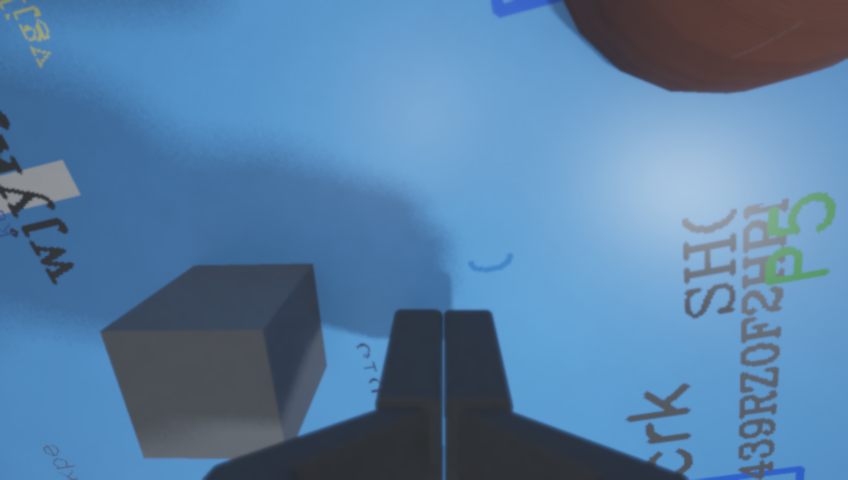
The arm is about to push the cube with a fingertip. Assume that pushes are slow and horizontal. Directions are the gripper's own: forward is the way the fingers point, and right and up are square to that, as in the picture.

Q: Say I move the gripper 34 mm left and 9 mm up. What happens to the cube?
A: It slides, and turns counterclockwise by about 10° (seen from above).
